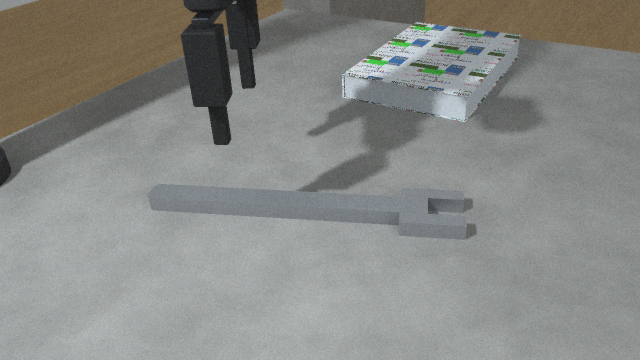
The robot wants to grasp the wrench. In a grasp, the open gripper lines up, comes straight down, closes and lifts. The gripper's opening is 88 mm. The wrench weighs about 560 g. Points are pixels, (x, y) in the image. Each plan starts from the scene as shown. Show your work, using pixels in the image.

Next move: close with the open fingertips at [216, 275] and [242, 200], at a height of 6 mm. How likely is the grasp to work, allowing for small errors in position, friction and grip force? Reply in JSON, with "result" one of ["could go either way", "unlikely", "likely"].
Way in: a finger hits the wrench at [247, 193].
Answer: {"result": "unlikely"}

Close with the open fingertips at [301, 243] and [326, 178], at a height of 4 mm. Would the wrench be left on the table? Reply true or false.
Way in: clear.
The fingers overlap it by 8 mm from their tips.
Width at the pads: 20 mm
Once gripped, the pads press on it head-on.
Weight: about 560 g
Center of mass: [315, 206], 1 mm horizontally from the middle of where it's gripped
The pads can hold that.
Answer: false

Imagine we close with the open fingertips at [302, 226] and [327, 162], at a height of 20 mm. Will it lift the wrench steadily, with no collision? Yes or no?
Way in: clear.
Between the pads: nothing. They close 8 mm short of it.
Answer: No

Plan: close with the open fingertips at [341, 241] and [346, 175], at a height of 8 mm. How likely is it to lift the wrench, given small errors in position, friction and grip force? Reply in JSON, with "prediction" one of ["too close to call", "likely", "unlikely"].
Way in: clear.
The fingers overlap it by 4 mm from their tips.
Width at the pads: 20 mm
Once gripped, the pads press on it about 5° from head-on.
Weight: about 560 g
Center of mass: [315, 206], 23 mm horizontally from the middle of where it's gripped
The pads can hold that.
Answer: {"prediction": "likely"}

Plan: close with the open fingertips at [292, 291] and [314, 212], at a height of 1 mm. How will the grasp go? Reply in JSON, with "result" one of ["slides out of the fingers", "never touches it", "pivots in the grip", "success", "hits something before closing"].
Way in: a finger hits the wrench at [318, 201].
Answer: {"result": "hits something before closing"}

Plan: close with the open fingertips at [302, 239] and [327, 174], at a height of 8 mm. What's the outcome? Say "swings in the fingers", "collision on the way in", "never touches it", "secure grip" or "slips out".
Way in: clear.
The fingers overlap it by 5 mm from their tips.
Width at the pads: 20 mm
Once gripped, the pads press on it head-on.
Weight: about 560 g
Center of mass: [315, 206], 1 mm horizontally from the middle of where it's gripped
The pads can hold that.
Answer: secure grip

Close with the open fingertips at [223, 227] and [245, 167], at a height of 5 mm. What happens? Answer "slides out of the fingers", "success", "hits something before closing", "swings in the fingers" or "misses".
Way in: clear.
The fingers overlap it by 7 mm from their tips.
Width at the pads: 21 mm
Once gripped, the pads press on it about 10° from head-on.
Weight: about 560 g
Center of mass: [315, 206], 67 mm horizontally from the middle of where it's gripped
That's more twist than the pads can resist.
Answer: swings in the fingers
